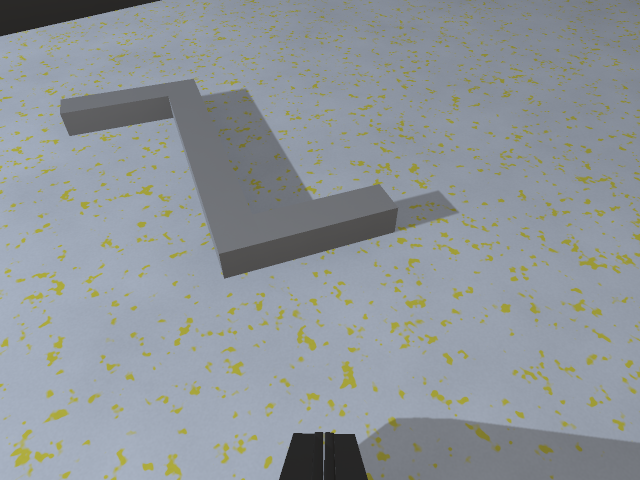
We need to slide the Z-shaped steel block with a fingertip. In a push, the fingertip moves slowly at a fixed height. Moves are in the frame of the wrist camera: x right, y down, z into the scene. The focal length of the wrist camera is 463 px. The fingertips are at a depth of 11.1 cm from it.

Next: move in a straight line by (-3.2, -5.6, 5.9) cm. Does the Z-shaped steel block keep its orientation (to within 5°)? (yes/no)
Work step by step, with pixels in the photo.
The push goes from (323, 461) to (234, 231).
In the photo, it goes mostly up.
The center of mass is at (205, 157).
The push's line passes through the center of mass.
Pushing up, through the center of mass, slides it with almost no turn.
Answer: yes

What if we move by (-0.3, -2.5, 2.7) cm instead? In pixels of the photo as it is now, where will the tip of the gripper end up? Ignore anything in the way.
(314, 333)
